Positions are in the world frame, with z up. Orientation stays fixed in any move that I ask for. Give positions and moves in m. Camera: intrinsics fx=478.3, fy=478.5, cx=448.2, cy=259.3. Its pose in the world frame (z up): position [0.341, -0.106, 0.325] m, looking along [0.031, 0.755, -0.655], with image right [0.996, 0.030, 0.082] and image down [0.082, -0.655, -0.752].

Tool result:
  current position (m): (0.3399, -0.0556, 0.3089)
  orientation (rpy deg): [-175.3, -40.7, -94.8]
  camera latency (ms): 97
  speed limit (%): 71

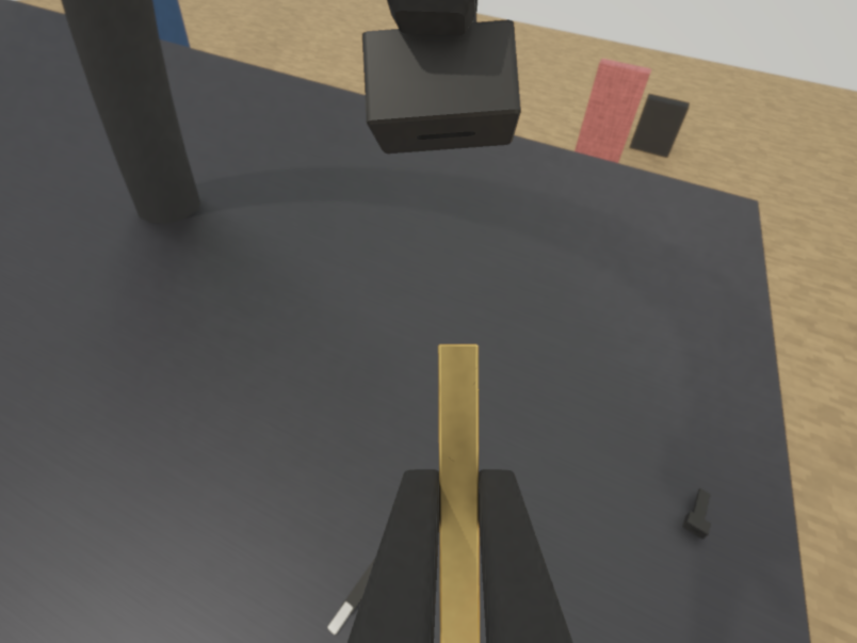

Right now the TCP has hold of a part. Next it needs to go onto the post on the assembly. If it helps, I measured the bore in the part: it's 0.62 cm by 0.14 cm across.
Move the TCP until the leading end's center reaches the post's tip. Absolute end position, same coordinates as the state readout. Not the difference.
(0.3442, -0.0571, 0.2774)
